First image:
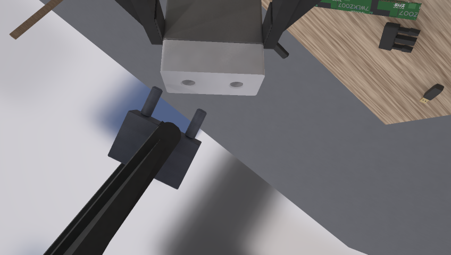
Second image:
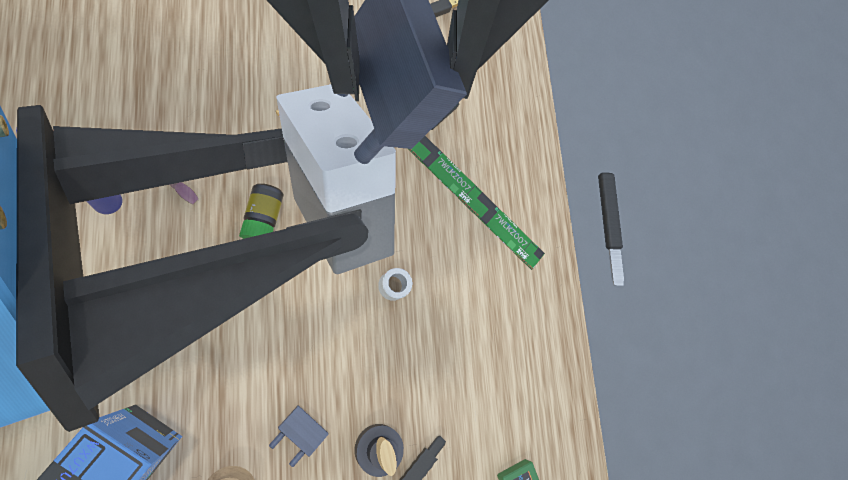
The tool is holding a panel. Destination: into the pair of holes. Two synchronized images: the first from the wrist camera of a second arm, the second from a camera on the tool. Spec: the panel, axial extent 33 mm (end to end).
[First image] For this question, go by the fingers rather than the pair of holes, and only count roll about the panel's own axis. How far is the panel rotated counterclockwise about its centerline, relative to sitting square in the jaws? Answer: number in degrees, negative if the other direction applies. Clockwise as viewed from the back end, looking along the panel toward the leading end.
22

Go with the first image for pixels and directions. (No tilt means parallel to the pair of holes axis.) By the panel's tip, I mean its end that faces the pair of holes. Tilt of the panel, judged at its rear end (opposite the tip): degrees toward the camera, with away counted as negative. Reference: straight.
-26°

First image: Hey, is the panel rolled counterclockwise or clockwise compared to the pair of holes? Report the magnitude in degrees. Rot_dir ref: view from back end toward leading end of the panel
Clockwise, 1°

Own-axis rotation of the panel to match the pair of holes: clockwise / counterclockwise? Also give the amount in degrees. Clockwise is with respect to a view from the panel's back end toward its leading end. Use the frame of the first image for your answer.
Counterclockwise, 1°

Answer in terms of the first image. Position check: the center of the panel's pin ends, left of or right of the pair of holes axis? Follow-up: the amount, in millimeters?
Left, 12.9 mm

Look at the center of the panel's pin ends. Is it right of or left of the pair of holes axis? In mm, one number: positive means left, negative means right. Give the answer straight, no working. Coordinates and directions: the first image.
12.9

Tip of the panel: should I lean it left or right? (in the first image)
Left.

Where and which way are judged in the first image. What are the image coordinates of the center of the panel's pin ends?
x=180, y=99

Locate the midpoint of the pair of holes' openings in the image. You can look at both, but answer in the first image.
x=212, y=84

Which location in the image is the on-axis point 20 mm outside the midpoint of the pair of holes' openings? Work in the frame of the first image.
x=211, y=130

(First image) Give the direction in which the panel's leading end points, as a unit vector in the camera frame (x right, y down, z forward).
[0.45, -0.89, -0.09]

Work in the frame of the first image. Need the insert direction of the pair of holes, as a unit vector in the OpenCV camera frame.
[0.00, -0.96, 0.29]

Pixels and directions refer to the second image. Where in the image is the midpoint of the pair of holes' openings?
x=332, y=122

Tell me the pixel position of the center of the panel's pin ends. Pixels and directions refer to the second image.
x=350, y=123

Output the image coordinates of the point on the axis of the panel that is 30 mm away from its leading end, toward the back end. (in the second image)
x=418, y=39

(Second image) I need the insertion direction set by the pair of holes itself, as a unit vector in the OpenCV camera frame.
[-0.06, 0.71, 0.70]

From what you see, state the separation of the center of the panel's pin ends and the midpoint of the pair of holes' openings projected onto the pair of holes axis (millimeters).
6.9 mm

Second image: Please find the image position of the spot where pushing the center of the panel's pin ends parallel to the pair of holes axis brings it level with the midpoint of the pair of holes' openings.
x=351, y=146

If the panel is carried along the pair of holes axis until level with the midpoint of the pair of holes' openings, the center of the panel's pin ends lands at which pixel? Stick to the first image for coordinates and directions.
x=181, y=83

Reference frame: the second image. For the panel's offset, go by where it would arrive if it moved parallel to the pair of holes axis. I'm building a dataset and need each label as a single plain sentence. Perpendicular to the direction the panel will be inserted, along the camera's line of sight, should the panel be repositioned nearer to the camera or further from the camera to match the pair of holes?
It should be repositioned further from the camera.

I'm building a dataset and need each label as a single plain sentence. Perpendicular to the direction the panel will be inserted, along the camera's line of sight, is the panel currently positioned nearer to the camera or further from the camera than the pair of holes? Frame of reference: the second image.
It is positioned nearer to the camera.
